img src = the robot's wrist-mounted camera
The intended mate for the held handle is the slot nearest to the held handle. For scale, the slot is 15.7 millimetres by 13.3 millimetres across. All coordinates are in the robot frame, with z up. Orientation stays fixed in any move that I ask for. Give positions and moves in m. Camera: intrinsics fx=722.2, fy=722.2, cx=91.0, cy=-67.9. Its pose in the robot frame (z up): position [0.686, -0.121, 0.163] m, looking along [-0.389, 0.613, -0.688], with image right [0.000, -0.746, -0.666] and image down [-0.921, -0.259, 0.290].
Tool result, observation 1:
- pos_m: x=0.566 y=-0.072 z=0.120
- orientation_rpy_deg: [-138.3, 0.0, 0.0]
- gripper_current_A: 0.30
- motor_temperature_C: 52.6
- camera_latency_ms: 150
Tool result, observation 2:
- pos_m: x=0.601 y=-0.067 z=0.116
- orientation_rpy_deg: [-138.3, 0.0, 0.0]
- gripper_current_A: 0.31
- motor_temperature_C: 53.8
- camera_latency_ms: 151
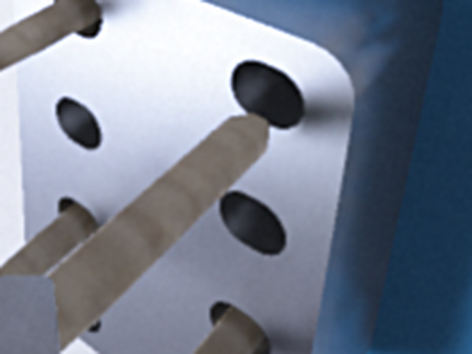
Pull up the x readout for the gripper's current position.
0.601 m

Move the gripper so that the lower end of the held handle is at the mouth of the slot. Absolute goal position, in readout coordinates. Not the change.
x=0.605 y=-0.066 z=0.112

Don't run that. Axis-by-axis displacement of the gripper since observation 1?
x=0.035 y=0.005 z=-0.004

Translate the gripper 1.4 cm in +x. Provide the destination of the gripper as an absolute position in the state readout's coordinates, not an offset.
x=0.615 y=-0.067 z=0.116
